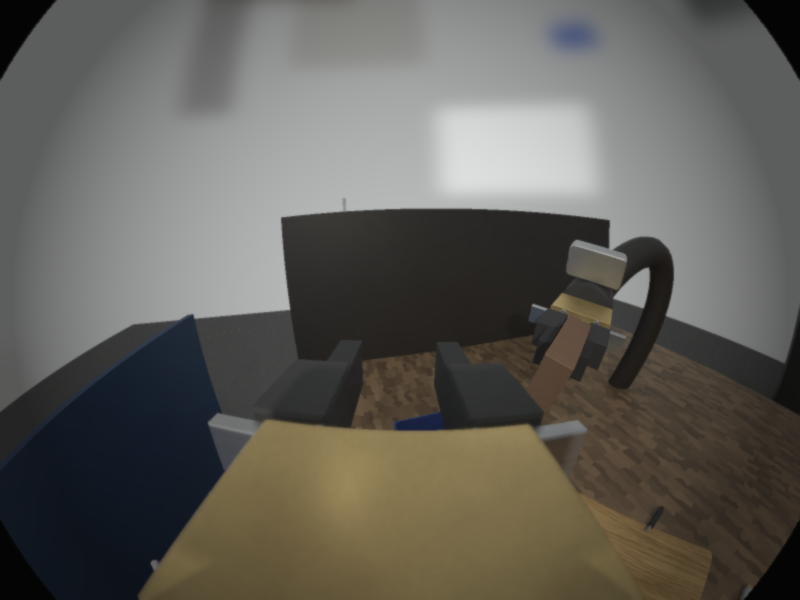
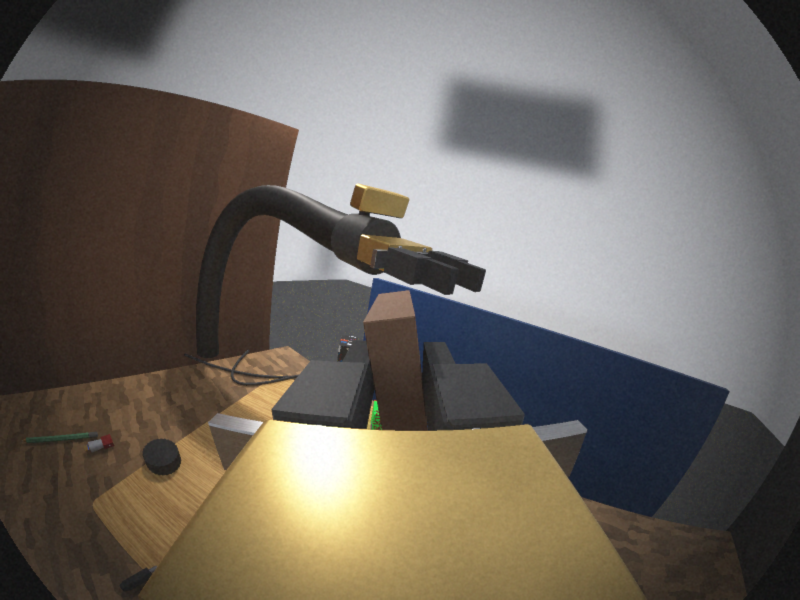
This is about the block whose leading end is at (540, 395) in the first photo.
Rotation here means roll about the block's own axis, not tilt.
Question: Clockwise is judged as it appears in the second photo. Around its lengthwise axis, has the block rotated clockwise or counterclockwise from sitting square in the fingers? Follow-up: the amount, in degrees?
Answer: Counterclockwise, 8.3 degrees

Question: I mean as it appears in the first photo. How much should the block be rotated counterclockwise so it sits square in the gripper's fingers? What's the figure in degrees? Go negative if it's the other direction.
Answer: 8.3

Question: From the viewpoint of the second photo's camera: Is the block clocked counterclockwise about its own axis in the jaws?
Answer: Yes

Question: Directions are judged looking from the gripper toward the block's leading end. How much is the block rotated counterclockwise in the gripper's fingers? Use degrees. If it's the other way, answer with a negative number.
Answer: 8.3

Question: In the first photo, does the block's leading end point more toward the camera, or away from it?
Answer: Toward
